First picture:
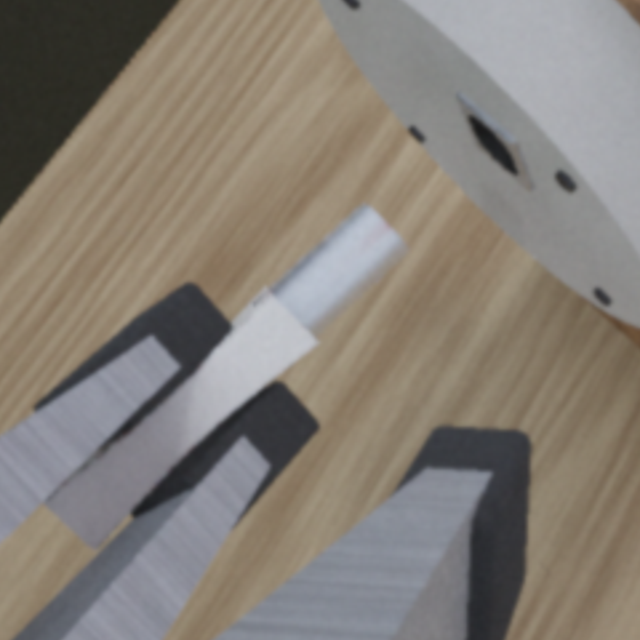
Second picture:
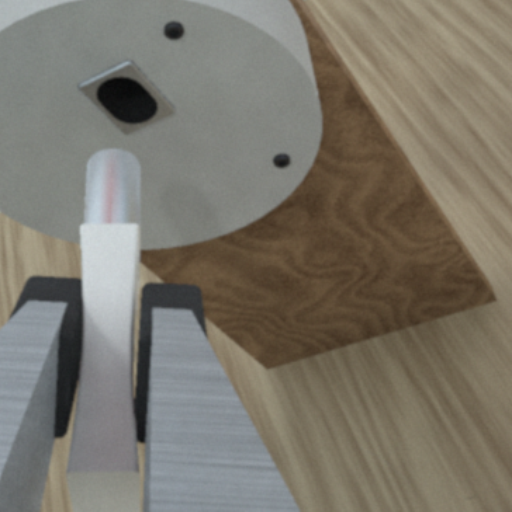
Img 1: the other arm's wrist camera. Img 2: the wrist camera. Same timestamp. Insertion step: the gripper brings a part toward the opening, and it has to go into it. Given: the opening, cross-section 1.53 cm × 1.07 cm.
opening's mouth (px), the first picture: [493, 145]
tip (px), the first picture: [386, 226]
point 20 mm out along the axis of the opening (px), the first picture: [401, 229]
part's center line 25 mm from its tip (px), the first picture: [261, 341]
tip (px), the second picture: [113, 171]
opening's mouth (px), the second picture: [127, 101]
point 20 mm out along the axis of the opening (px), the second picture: [125, 172]
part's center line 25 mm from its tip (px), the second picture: [110, 285]
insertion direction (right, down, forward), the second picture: [-0.01, -0.70, 0.71]
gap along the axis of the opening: 0.0218 m
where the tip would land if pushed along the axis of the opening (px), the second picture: [116, 92]
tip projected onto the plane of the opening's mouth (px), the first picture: [487, 134]

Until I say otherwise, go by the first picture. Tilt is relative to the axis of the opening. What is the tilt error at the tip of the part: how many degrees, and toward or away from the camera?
3° toward the camera

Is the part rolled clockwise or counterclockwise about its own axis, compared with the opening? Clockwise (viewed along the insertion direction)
clockwise

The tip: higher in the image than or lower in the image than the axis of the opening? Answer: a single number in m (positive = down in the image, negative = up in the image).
-0.0020

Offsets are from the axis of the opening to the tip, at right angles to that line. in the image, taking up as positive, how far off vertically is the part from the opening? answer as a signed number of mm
+2.0 mm

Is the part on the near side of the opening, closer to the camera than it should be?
Yes

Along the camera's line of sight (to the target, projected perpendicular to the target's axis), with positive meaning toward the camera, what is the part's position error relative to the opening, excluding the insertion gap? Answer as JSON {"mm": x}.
{"mm": 2.7}

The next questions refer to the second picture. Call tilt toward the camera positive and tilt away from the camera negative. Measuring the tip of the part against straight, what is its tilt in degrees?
+3°
